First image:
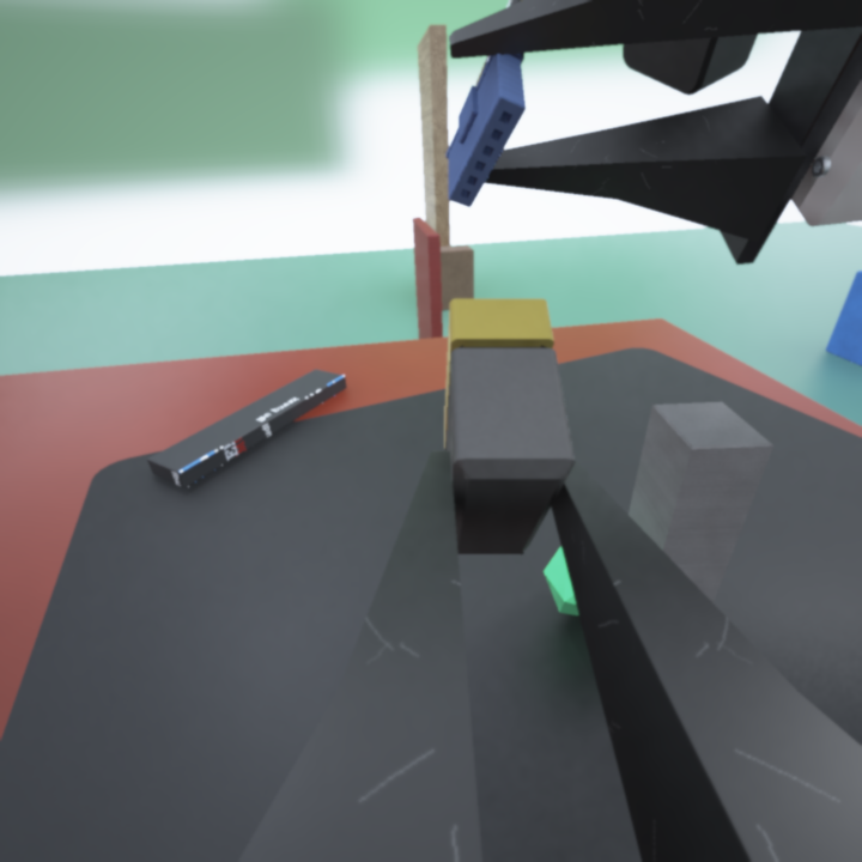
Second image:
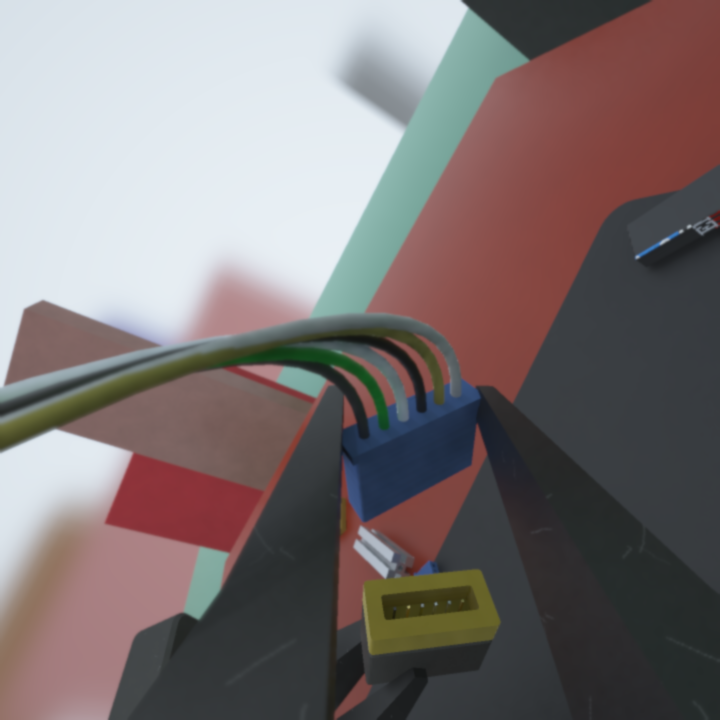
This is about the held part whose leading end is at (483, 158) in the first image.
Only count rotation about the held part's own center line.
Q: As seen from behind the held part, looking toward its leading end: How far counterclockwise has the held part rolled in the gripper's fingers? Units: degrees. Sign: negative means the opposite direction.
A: 28.2

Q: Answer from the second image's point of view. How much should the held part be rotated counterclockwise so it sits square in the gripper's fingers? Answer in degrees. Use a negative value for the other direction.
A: -28.2

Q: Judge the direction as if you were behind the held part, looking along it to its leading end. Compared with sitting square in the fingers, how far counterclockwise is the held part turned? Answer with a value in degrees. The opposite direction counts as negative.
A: 28.2

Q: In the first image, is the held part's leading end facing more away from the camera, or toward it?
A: toward
